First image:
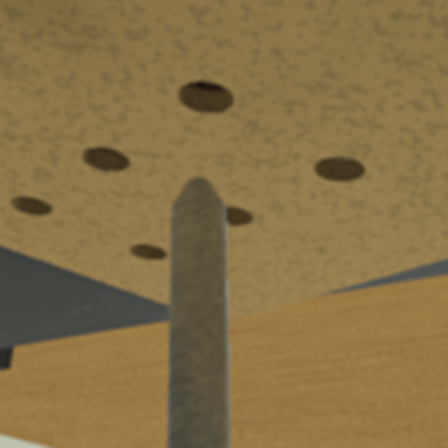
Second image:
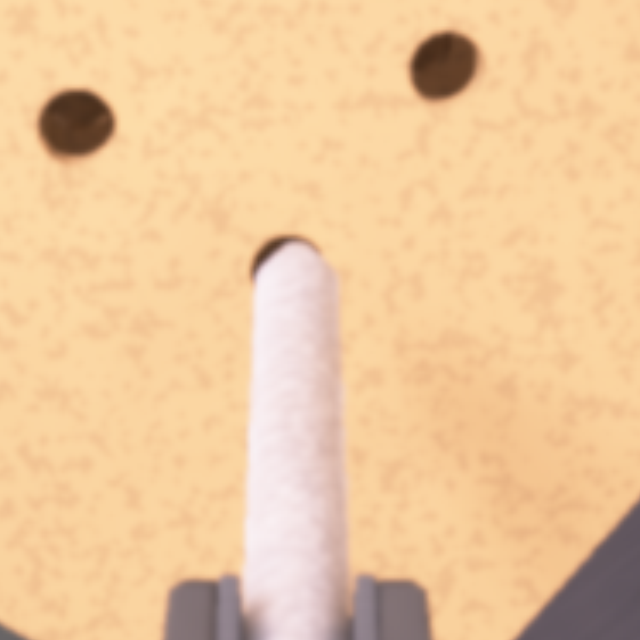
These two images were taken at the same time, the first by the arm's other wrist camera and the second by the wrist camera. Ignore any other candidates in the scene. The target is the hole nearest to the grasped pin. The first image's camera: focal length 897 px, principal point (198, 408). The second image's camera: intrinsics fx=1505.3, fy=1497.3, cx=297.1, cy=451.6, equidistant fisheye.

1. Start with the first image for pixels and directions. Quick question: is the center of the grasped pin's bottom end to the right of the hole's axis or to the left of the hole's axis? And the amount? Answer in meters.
0.001 m right

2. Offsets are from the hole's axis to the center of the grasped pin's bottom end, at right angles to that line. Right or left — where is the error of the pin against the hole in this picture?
Right

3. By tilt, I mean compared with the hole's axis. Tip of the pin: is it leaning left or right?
Left.

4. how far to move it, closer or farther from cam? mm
closer, 5 mm

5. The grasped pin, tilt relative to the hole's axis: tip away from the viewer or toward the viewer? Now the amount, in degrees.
15.9° away

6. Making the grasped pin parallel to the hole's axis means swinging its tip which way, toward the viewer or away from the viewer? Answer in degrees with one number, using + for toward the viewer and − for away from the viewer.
+15.9
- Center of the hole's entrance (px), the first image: (205, 97)
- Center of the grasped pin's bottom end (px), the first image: (198, 186)
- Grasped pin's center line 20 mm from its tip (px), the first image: (198, 299)
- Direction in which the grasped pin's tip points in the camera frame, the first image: [0.00, -0.88, 0.47]
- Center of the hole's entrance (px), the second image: (288, 270)
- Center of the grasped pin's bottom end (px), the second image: (297, 258)
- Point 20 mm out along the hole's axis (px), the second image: (311, 337)
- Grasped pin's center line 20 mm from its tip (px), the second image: (297, 383)
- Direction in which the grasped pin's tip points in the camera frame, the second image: [0.00, -0.65, 0.76]
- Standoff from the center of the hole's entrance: 0.011 m
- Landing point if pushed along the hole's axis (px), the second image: (285, 226)
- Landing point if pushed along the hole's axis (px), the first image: (207, 116)
